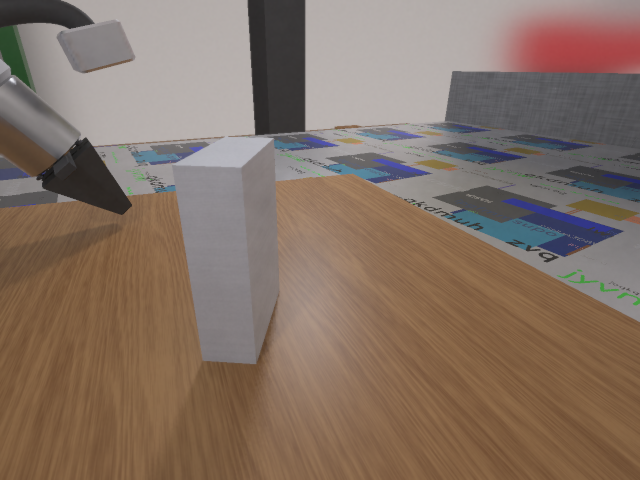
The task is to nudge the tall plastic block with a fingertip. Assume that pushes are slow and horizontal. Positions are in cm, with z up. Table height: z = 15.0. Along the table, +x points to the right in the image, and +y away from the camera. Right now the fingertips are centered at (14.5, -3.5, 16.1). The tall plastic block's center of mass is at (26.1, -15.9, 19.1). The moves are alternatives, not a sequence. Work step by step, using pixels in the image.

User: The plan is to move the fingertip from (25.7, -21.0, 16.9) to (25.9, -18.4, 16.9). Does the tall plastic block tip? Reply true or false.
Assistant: Center of mass: (239, 244)
Path: (203, 369) to (227, 320)
The push is 1.9 cm up, and the edge of the base is 2.8 cm past the center of mass.
Tipping takes table friction over about 1.5, and most tables have less.
Answer: false

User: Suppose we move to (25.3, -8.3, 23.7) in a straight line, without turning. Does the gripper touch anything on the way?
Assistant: Path of the gripper's tip: (126, 208) to (246, 113)
Height above the table: 1.1 cm to 8.7 cm
Nothing is in the way.
Answer: No

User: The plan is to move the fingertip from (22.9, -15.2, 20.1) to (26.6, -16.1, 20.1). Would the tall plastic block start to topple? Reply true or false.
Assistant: Center of mass: (239, 244)
Path: (169, 215) to (248, 224)
The push is 5.1 cm up, and the edge of the base is 1.1 cm past the center of mass.
Tipping takes table friction over about 0.2, and most tables have more.
Answer: true
